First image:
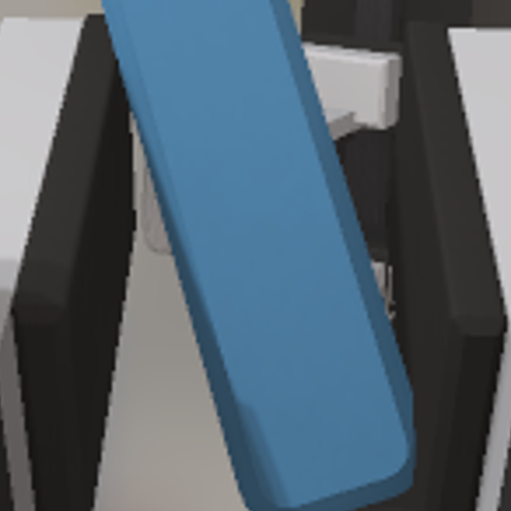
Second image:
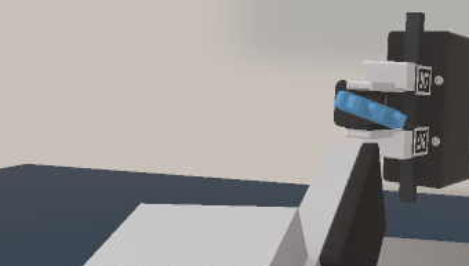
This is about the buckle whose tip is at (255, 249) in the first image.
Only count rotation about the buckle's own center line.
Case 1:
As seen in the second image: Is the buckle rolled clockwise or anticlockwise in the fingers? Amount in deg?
clockwise, 18°
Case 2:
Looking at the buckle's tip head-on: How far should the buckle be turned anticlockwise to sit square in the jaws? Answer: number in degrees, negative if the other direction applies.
18
